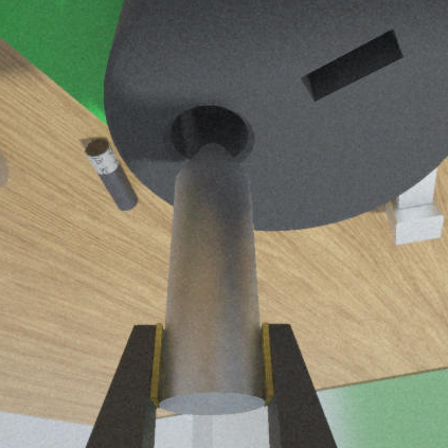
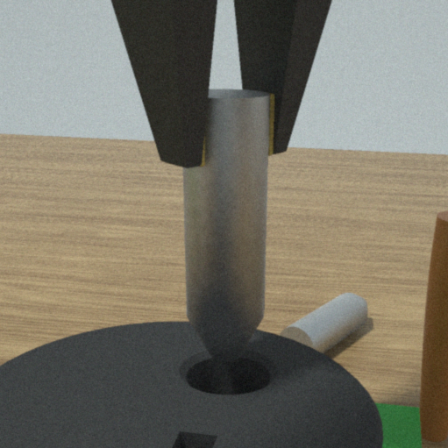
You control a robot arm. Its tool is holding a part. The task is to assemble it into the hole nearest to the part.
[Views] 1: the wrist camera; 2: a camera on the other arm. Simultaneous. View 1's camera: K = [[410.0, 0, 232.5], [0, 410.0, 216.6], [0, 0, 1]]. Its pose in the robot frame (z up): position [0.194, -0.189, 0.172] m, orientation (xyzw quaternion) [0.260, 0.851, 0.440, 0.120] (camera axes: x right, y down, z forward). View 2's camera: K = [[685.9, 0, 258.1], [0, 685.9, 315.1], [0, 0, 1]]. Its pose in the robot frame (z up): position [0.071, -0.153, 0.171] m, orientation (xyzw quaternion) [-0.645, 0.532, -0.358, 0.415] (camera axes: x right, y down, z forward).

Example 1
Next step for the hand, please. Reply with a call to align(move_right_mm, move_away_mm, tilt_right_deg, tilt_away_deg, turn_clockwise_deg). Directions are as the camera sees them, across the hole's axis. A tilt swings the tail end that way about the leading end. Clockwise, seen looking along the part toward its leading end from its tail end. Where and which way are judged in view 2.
align(0.9, 0.9, 0, 0, 0)
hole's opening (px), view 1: [209, 140]
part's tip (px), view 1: [213, 152]
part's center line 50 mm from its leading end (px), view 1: [212, 297]
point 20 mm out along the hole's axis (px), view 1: [208, 187]
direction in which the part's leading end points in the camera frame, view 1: [-0.03, -0.81, 0.58]
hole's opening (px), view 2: [228, 370]
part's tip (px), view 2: [225, 355]
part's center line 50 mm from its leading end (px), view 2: [225, 189]
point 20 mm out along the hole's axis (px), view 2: [228, 309]
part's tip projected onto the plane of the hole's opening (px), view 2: [225, 371]
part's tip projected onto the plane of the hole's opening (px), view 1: [213, 140]
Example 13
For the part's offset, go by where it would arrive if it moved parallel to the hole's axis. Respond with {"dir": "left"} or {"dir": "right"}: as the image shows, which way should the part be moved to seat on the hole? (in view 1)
{"dir": "left"}
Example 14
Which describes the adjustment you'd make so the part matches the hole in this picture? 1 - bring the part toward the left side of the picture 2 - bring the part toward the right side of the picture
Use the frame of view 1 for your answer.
1
